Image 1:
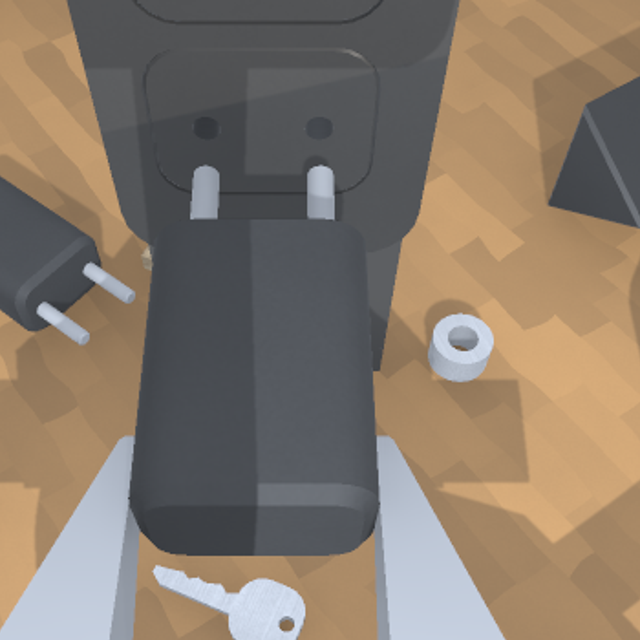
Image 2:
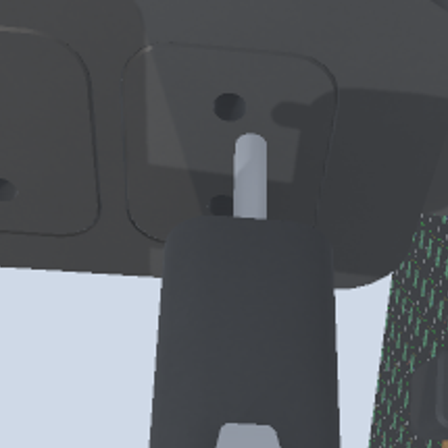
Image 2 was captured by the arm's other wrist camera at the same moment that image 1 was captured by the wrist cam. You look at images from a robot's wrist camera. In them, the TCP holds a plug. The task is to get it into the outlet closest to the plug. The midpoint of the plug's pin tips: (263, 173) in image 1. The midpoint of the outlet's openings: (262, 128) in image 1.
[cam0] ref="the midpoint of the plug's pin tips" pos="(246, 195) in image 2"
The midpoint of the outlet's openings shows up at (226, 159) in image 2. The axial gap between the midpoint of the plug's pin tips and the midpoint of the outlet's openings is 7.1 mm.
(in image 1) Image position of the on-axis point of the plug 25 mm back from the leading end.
(260, 292)
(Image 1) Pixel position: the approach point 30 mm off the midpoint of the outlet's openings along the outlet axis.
(259, 268)
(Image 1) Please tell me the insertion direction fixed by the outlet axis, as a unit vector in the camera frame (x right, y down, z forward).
[0.00, -0.88, 0.47]
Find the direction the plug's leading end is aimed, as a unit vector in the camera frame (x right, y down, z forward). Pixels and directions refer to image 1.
[0.00, -0.88, 0.47]
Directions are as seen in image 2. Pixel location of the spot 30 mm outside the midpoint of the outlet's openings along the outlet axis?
(220, 317)
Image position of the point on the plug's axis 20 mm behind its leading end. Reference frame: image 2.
(243, 301)
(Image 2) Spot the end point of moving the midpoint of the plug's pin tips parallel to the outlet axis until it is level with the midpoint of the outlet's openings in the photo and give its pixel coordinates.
(246, 160)
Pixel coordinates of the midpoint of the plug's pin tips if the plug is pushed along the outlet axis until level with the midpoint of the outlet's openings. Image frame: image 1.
(264, 143)
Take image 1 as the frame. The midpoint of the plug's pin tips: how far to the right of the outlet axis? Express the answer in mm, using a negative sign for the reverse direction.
0.3
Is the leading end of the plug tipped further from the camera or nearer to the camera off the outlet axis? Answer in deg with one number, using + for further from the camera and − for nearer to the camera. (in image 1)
0
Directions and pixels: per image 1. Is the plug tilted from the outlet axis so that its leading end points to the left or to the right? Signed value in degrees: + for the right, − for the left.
0
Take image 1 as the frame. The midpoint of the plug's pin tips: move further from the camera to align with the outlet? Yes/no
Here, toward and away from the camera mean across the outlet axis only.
no
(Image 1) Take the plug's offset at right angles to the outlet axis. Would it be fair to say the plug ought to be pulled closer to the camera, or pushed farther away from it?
pulled
